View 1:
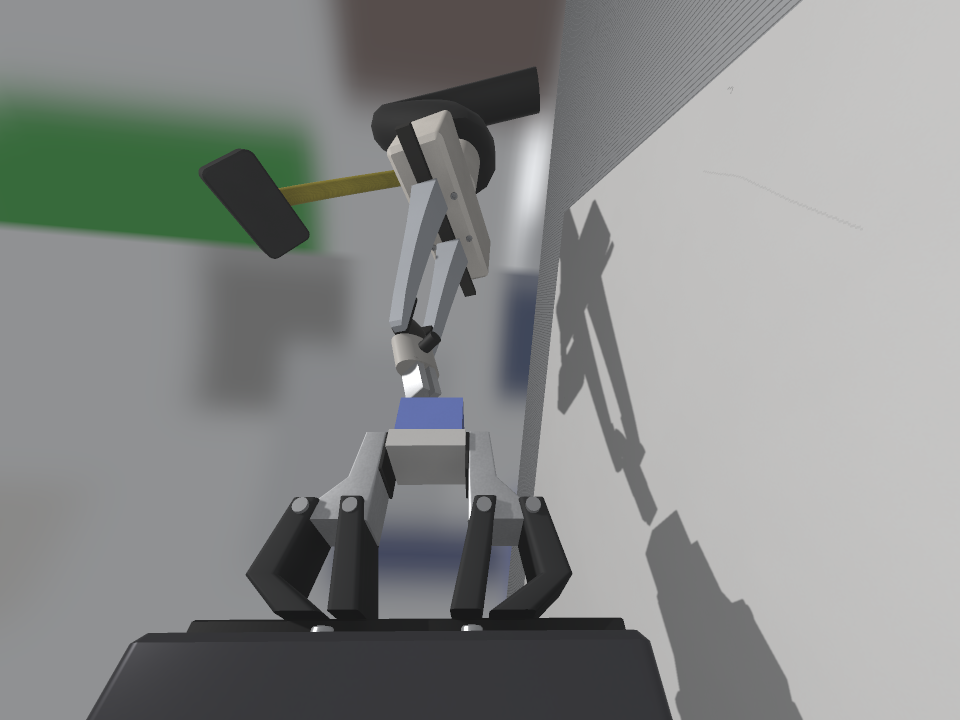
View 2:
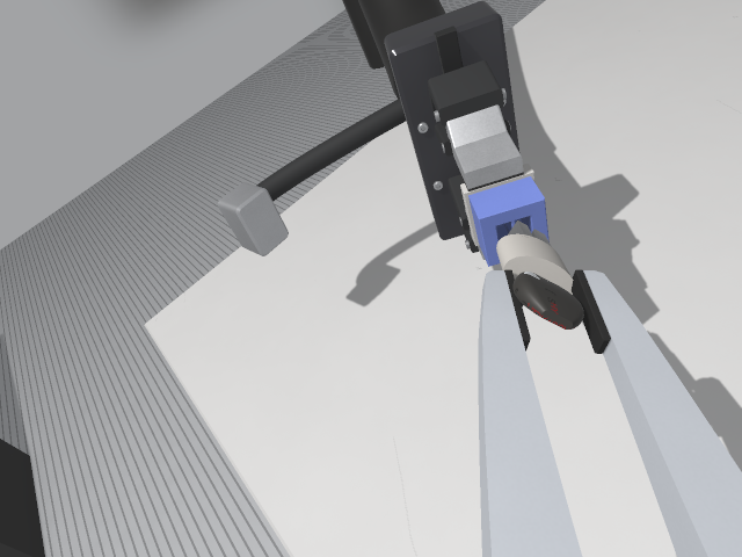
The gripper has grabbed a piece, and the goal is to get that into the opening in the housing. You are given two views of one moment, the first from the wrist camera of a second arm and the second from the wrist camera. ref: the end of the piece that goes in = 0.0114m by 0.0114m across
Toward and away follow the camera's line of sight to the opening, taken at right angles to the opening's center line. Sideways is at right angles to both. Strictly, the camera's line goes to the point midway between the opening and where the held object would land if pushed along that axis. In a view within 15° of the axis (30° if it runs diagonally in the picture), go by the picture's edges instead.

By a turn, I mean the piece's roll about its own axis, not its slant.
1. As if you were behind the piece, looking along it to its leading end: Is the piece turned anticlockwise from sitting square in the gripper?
No
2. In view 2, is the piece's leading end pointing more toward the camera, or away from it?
Away
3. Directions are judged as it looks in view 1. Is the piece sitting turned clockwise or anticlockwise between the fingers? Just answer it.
Anticlockwise
